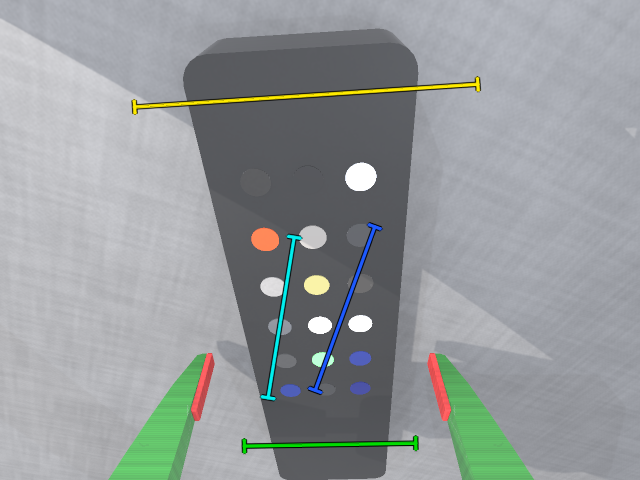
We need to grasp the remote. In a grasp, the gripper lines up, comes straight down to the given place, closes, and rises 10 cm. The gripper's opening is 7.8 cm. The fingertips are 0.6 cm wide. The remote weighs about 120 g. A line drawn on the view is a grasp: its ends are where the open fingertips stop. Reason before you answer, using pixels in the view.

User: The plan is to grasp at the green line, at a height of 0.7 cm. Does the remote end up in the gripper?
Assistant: Open fingertips: (244, 446) and (415, 443)
Way in: clear.
The fingers overlap it by 1.1 cm from their tips.
Width at the pads: 4.5 cm
Once gripped, the pads press on it head-on.
Weight: about 120 g
Center of mass: (322, 328), 7.9 cm horizontally from the middle of where it's gripped
The pads can hold that.
Answer: Yes
